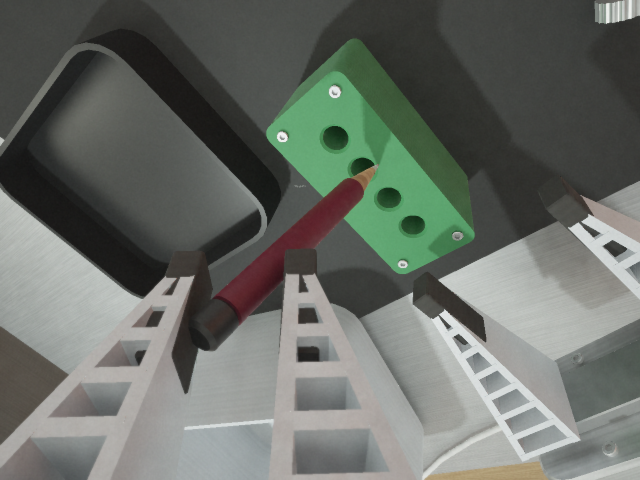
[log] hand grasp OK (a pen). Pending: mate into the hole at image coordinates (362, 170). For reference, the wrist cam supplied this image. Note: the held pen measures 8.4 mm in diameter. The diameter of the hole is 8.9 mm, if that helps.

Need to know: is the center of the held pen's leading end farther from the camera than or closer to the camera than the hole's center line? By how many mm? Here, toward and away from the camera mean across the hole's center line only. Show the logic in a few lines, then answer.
Leading end at (378, 164), hole at (362, 170)
Gap along the axis ≈ 0.3 mm
Pushed straight in, it lands at (378, 164)
Its miss has a component of 9.0 px closer to the camera
Scale that way ≈ 2.57 px/mm
Offset = 9.0 / 2.57 = 3.5 mm
So: 3.5 mm closer
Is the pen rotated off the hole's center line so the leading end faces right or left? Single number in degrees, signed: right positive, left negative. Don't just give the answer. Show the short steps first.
Leading end at (378, 164)
50 mm back along its center line: (299, 240)
If it were straight, that would be at (358, 257)
The difference has a component of 61.9 px left
At about 3.86 px/mm, that's 61.9 / 3.86 = 16.0 mm
Its rear end leans asin(16.0 / 50) = 19° that way, so its leading end points right
So: 19
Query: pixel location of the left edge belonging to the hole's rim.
(350, 167)
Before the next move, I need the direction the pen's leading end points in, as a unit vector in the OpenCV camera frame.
[0.50, -0.51, 0.70]
